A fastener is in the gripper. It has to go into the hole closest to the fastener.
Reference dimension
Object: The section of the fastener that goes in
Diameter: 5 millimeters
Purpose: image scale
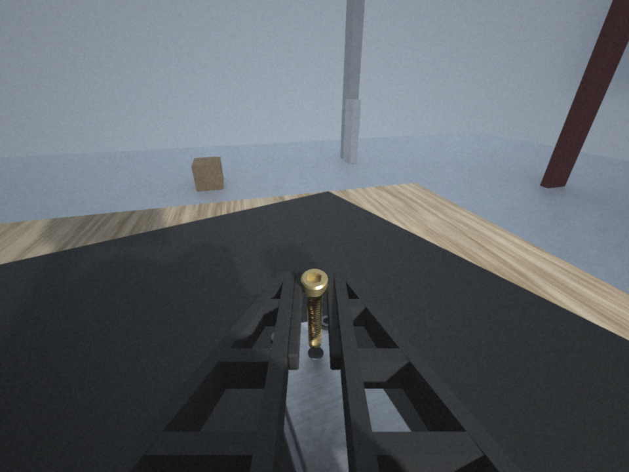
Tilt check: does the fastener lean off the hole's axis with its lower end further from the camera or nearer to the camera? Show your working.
Lower end at [314, 343]
30 mm back along its center line: [314, 295]
If it were straight, that would be at [314, 279]
The difference has a component of 14.0 px nearer to the camera
At about 2.01 px/mm, that's 14.0 / 2.01 = 7.0 mm
Its tail end leans asin(7.0 / 30) = 13° that way, so its lower end points further from the camera
=> further
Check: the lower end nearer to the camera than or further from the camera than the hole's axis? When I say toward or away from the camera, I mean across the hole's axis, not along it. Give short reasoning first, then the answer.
Lower end at [314, 343], hole at [315, 352]
Gap along the axis ≈ 2.4 mm
Pushed straight in, it lands at [314, 347]
Its miss has a component of 4.9 px further from the camera
Scale that way ≈ 2.2 px/mm
Offset = 4.9 / 2.2 = 2.2 mm
=> further
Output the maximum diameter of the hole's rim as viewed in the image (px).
16 px
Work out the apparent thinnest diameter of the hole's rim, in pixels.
13 px
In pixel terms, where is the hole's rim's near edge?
[315, 359]
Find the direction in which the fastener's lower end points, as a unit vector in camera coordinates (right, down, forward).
[0.01, 0.74, 0.67]
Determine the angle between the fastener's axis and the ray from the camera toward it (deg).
27°
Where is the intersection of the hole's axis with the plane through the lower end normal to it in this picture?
[315, 348]
